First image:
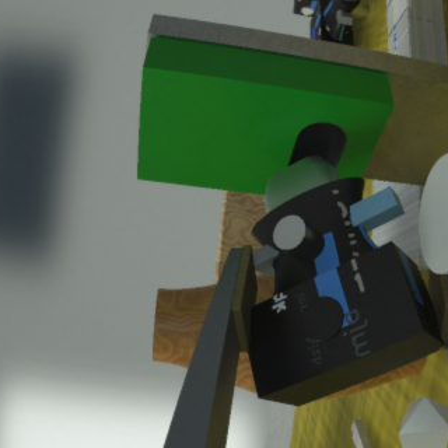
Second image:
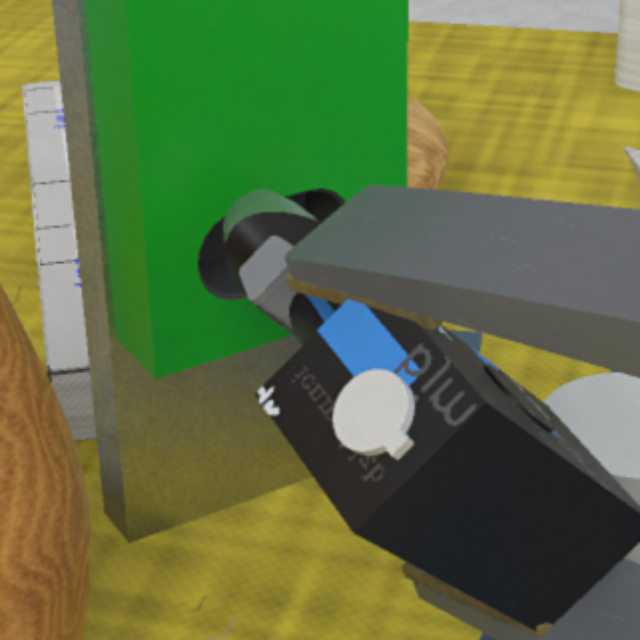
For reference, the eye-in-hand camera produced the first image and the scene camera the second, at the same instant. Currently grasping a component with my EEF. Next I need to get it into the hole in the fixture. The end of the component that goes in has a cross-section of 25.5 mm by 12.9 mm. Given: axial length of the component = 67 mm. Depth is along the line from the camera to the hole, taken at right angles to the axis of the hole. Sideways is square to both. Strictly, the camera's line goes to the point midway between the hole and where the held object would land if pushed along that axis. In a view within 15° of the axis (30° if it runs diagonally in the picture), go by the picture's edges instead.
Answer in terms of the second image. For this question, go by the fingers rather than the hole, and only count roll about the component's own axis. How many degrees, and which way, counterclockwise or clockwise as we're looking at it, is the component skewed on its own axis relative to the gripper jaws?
26 degrees counterclockwise
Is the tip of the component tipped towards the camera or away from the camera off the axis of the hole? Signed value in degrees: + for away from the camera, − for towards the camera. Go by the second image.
-6
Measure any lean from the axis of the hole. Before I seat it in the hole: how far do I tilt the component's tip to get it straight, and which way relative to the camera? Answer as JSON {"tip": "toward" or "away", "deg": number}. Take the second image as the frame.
{"tip": "away", "deg": 6}
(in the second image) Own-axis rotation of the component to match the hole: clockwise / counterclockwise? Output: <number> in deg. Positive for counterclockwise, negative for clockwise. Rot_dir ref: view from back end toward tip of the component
+46
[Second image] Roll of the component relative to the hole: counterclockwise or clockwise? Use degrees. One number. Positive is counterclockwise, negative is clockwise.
-46
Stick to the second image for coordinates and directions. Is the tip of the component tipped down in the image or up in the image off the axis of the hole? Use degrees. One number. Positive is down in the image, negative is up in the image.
-10
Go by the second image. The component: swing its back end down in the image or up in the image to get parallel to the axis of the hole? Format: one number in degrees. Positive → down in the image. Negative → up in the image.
-10
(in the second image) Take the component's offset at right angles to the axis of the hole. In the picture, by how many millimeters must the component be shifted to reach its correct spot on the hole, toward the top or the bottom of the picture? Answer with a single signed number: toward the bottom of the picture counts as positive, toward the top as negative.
+1 mm
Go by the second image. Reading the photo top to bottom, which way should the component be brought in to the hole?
Toward the bottom
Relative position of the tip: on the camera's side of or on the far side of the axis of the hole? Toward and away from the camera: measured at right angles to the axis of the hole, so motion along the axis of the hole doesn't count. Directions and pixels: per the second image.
camera's side
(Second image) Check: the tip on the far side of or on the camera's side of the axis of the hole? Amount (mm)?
camera's side, 7 mm
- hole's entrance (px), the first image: (316, 154)
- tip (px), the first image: (296, 173)
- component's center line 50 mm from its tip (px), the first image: (337, 315)
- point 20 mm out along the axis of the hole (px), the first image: (320, 202)
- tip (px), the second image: (272, 231)
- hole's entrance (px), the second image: (276, 244)
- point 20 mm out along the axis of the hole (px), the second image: (343, 294)
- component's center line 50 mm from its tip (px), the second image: (443, 439)
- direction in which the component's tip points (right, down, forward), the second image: [-0.42, -0.56, 0.71]
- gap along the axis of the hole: 6 mm
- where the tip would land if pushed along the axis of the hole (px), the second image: (254, 217)
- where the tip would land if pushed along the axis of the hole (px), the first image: (296, 160)
